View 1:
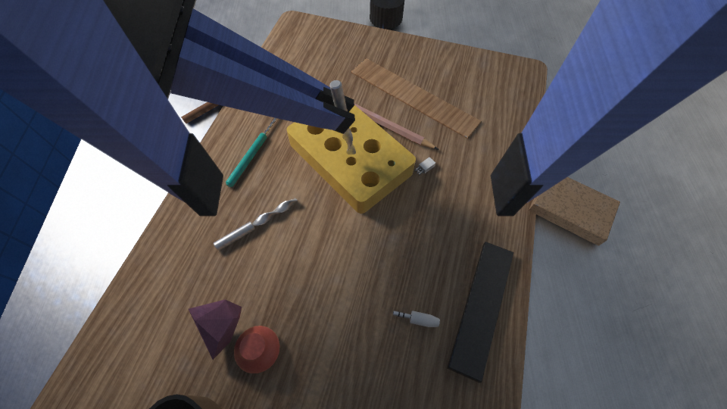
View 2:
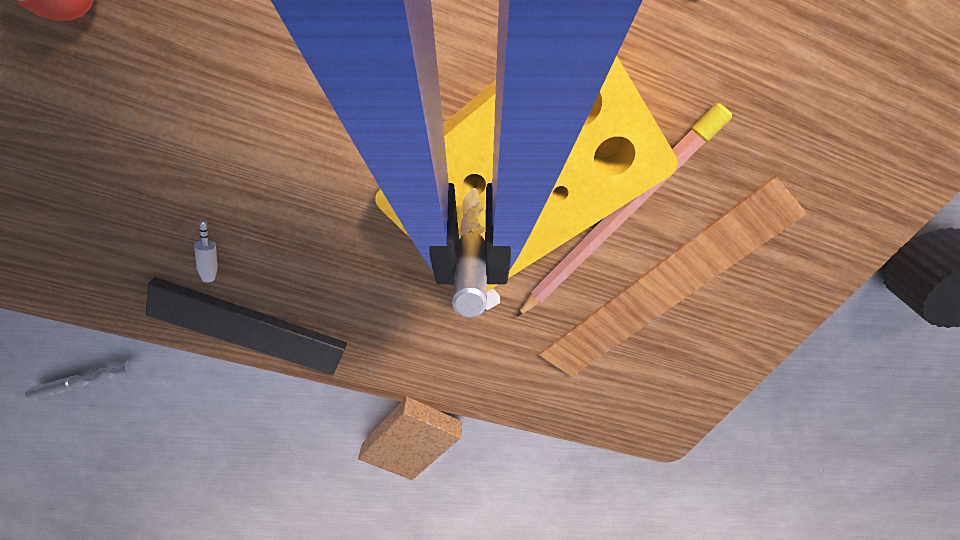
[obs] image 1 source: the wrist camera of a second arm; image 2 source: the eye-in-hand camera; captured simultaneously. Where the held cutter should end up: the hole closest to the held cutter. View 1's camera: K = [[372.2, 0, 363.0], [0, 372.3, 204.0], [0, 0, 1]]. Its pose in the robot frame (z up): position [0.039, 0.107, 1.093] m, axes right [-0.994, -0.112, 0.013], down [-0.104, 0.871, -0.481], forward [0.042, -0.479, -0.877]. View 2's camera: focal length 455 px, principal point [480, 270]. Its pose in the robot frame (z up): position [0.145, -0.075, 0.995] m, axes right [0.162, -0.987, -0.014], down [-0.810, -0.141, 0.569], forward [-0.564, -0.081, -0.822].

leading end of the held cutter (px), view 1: [351, 152]
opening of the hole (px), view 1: [351, 161]
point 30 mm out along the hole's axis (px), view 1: [350, 139]
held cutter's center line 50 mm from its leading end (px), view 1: [341, 112]
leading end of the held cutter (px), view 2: [473, 198]
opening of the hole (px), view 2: [474, 184]
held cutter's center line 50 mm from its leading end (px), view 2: [471, 254]
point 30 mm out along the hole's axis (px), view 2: [472, 219]
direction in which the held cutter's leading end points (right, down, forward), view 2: [0.00, -0.46, 0.89]
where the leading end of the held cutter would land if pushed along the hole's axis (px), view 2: [474, 185]
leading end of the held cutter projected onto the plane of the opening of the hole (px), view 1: [351, 161]
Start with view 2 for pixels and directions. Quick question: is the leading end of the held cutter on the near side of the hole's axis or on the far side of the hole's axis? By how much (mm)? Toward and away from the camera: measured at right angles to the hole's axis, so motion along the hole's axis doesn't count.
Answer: 0 mm
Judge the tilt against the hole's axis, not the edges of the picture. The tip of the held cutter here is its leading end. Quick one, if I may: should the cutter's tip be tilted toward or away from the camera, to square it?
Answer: Toward
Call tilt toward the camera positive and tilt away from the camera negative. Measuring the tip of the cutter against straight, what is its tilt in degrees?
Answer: -7°
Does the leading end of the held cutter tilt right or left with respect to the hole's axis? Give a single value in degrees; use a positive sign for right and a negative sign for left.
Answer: 0
